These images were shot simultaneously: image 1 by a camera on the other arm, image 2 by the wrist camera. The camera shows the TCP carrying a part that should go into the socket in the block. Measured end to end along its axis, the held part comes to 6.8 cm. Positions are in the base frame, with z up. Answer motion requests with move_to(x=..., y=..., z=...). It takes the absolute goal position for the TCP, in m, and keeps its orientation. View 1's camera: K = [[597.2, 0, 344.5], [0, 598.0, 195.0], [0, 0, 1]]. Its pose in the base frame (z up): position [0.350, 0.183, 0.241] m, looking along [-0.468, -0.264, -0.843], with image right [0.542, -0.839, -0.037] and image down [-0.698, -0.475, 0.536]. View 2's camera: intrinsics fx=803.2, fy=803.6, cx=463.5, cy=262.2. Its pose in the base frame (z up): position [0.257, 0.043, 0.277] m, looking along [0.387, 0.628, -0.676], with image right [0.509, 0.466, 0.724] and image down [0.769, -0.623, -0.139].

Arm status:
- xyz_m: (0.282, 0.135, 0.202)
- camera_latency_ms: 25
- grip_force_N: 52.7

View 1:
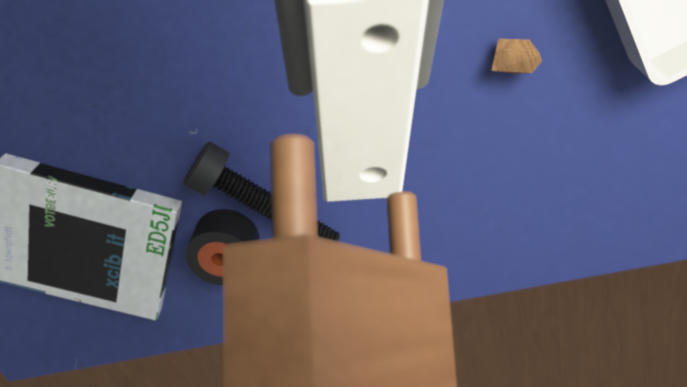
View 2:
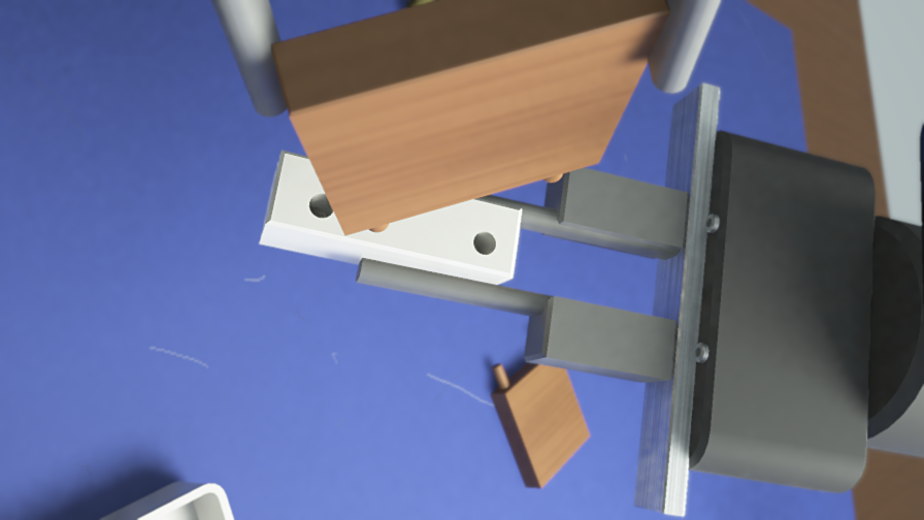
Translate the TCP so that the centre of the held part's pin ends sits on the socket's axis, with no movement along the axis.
move_to(x=0.279, y=0.127, z=0.198)
